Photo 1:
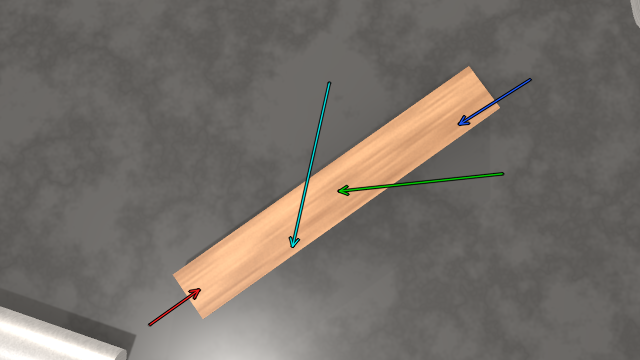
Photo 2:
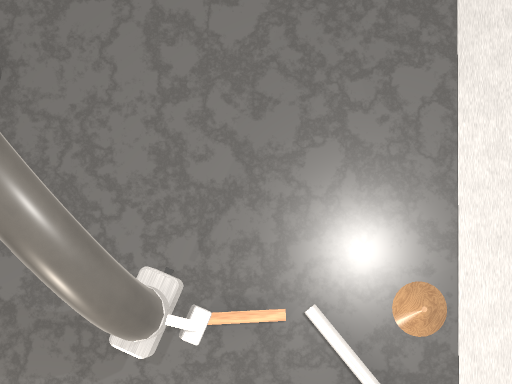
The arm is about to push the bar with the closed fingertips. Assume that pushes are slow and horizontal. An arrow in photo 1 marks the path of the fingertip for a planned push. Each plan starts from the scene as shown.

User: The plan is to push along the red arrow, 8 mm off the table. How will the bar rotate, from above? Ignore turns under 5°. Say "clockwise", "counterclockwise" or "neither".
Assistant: neither

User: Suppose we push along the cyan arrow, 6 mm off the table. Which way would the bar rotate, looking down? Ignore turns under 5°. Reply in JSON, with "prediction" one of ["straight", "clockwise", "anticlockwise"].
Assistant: {"prediction": "anticlockwise"}

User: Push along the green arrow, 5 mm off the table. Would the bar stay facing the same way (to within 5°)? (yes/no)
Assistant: no
